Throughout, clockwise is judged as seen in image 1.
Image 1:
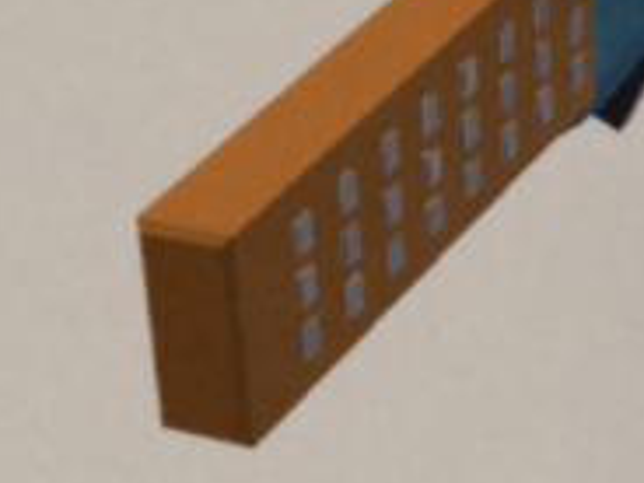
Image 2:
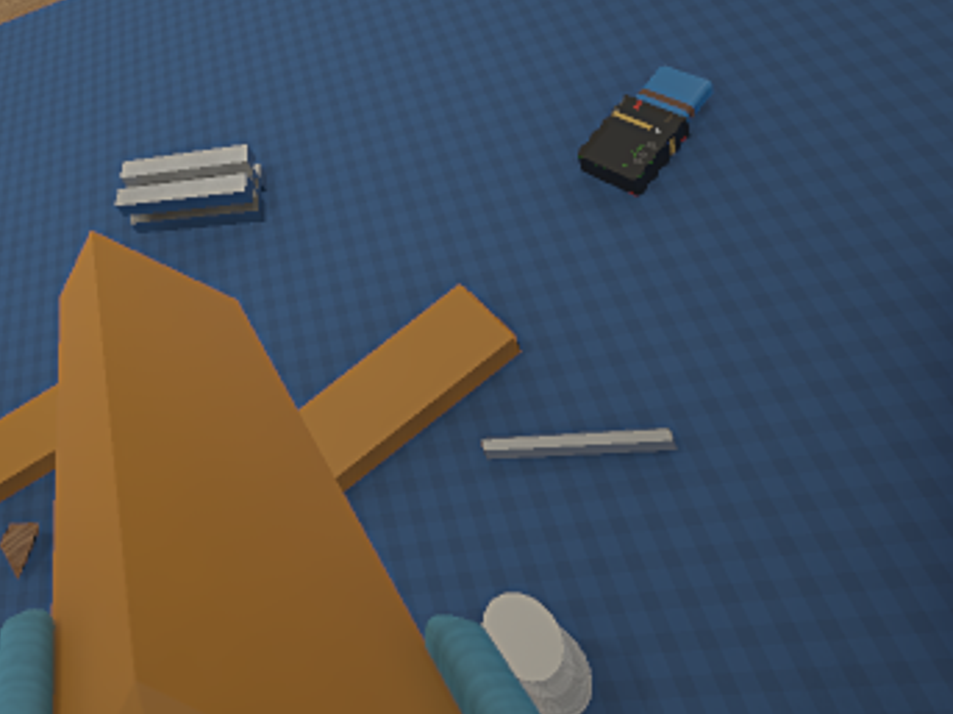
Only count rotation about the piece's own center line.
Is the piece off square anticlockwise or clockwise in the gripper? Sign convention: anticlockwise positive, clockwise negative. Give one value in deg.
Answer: 25.2

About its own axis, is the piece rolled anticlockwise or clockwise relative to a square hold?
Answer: Anticlockwise
